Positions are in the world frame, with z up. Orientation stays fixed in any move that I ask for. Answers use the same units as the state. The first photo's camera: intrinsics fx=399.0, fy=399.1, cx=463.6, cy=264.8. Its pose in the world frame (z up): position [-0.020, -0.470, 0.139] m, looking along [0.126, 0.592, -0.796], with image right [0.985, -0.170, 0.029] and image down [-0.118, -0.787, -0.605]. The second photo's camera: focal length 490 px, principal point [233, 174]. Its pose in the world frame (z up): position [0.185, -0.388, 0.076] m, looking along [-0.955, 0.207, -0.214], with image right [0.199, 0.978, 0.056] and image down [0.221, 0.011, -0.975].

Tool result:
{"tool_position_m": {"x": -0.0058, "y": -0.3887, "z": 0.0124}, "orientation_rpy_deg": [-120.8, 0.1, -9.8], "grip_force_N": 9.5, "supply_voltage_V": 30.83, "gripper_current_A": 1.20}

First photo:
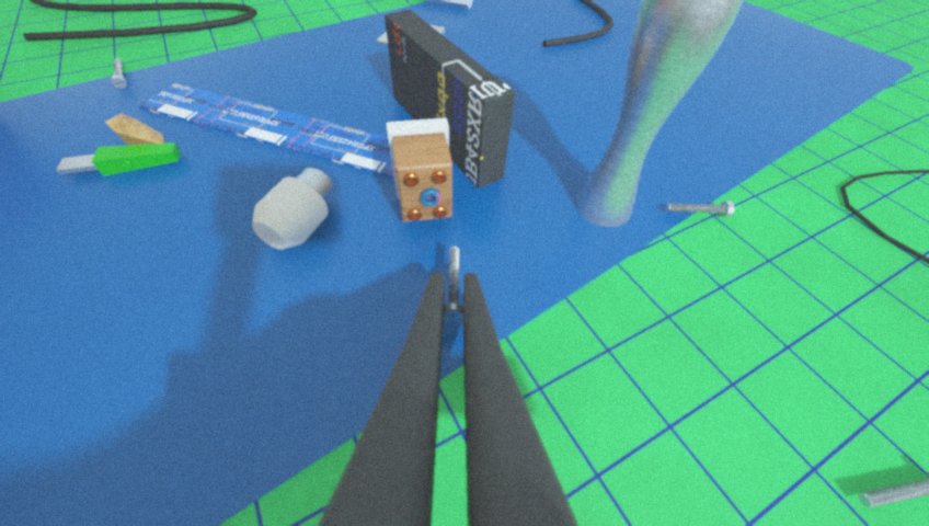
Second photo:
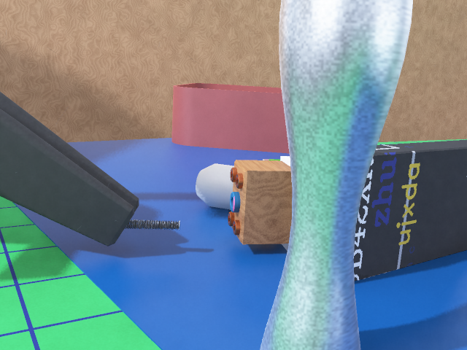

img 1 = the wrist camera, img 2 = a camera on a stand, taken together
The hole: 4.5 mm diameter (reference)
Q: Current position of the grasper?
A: {"x": -0.0058, "y": -0.3887, "z": 0.0124}
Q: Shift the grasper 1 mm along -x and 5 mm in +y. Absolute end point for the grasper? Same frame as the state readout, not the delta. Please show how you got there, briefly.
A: Now at {"x": -0.0058, "y": -0.3887, "z": 0.0124}
Move by {"x": -0.0010, "y": 0.0050, "z": 0.0000}
x: -0.0058 - 0.0010 = -0.0068
y: -0.3887 + 0.0050 = -0.3837
z: 0.0124 + 0.0000 = 0.0124
=> {"x": -0.0068, "y": -0.3837, "z": 0.0124}
